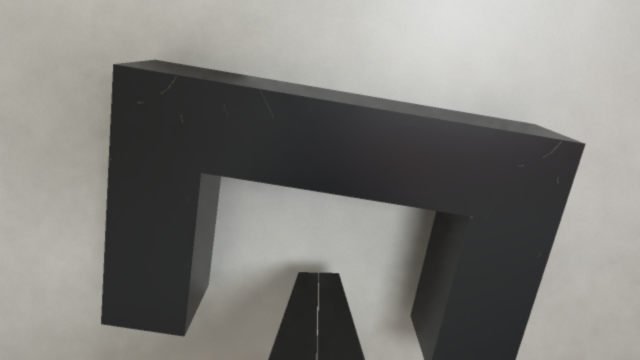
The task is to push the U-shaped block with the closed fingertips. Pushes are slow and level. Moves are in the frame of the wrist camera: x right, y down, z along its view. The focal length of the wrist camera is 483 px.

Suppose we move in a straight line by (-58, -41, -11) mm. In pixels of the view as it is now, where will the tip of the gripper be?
(141, 166)

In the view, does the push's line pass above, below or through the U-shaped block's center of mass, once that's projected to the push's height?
Below it

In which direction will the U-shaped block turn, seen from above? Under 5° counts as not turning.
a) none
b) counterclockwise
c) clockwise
c
